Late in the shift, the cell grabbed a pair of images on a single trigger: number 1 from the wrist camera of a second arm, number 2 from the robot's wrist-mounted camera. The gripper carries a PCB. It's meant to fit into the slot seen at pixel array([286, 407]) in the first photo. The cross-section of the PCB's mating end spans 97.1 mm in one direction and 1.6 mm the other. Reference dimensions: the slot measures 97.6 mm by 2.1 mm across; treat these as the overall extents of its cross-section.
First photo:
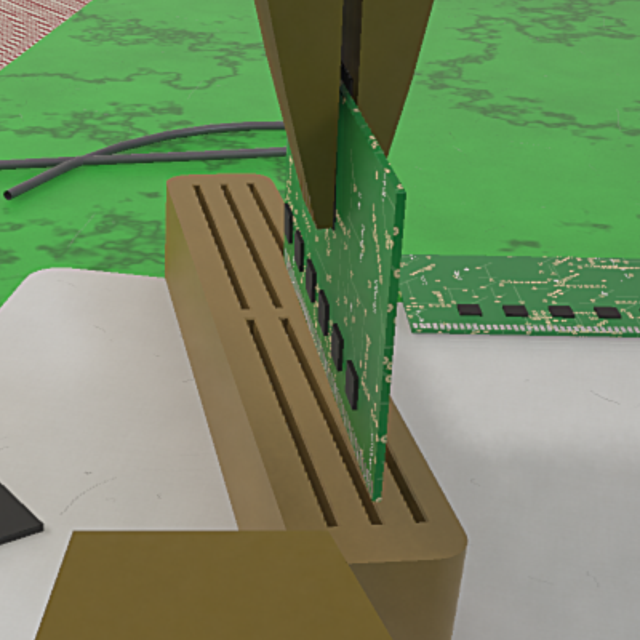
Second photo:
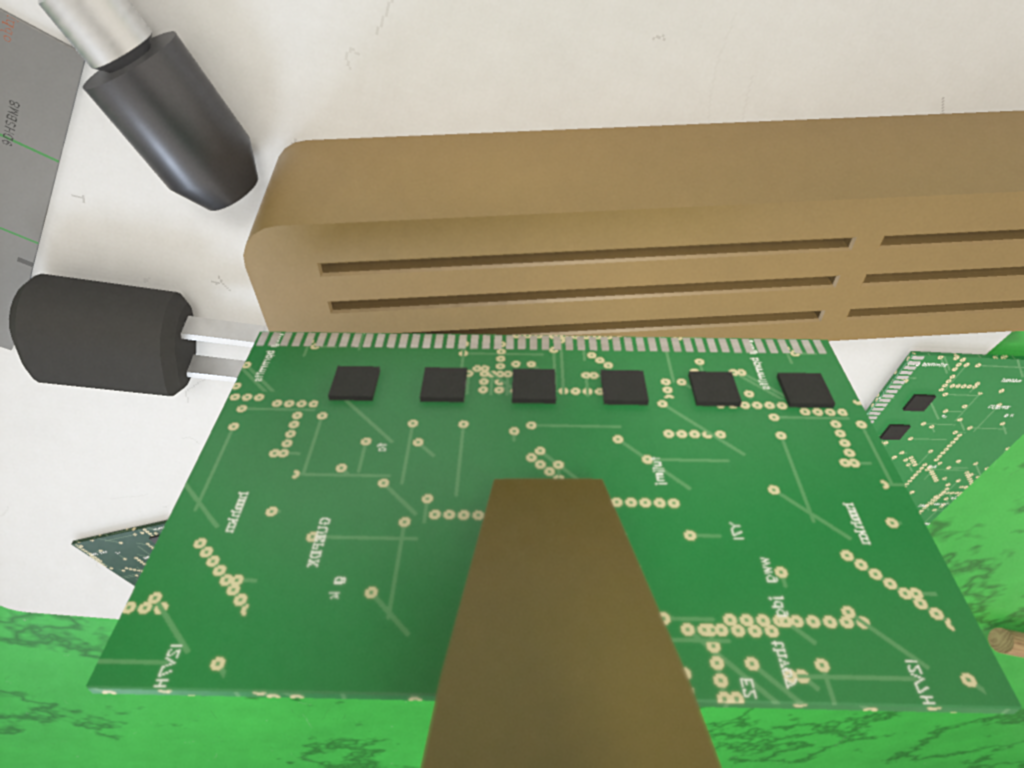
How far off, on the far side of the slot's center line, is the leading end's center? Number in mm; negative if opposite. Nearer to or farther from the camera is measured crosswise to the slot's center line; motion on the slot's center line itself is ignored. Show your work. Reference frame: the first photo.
The first photo: leading end at [325, 365], slot at [286, 407]
The second photo: leading end at [541, 338], slot at [590, 256]
Let g be the gap along the axis, d the offset away from the first photo's camera, and s the offset to the right in the first photo
s ≈ 7.7 mm
In the first photo it looks 9.5 mm out along the axis: 0.89 g + 0.46 d - 0.01 s = 9.5
In the second photo it looks -11.4 mm across the axis (right is positive): 0.87 d - 0.49 s = -11.4
Solving: g = 15.3 mm, d = -8.8 mm
Answer: -8.8

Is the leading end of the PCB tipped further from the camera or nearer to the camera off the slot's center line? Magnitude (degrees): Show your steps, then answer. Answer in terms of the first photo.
Leading end at [325, 365]
30 mm back along its center line: [332, 234]
If it were straight, that would be at [338, 229]
The difference has a component of 5.3 px nearer to the camera
At about 1.79 px/mm, that's 5.3 / 1.79 = 3.0 mm
Its rear end leans asin(3.0 / 30) = 6° that way, so its leading end points further from the camera
Answer: further, 6°

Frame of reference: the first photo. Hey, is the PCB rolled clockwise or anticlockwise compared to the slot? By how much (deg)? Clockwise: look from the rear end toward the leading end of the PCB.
clockwise, 1°

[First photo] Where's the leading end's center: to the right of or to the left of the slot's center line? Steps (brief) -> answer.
Leading end at [325, 365], slot at [286, 407]
Gap along the axis ≈ 15.4 mm
Pushed straight in, it lands at [320, 429]
Its miss has a component of 35.4 px to the right
Scale that way ≈ 4.56 px/mm
Offset = 35.4 / 4.56 = 7.8 mm
Answer: right

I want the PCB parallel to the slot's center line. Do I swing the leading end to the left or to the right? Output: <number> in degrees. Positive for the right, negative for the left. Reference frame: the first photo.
-2

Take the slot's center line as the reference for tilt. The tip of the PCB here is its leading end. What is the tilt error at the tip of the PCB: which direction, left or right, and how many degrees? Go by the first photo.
Right, 2°

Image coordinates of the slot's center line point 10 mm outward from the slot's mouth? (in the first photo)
[289, 367]

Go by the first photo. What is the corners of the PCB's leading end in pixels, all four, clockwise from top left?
[285, 265], [292, 264], [378, 493], [369, 494]

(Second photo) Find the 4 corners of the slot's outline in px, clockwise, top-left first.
[331, 264], [842, 239], [838, 249], [334, 274]

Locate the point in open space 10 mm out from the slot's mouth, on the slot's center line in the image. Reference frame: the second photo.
[599, 290]

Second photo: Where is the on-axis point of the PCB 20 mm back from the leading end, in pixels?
[543, 421]

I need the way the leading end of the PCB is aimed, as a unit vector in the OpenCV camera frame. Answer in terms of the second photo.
[0.02, -0.68, 0.74]

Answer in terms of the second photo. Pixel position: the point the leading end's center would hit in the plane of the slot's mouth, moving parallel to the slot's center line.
[533, 283]

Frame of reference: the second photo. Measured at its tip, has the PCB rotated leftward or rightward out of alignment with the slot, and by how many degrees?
Rightward, 4°

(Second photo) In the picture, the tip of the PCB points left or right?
right

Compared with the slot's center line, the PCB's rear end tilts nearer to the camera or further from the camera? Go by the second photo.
nearer

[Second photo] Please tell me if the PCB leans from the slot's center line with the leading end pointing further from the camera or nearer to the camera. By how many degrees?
further, 4°
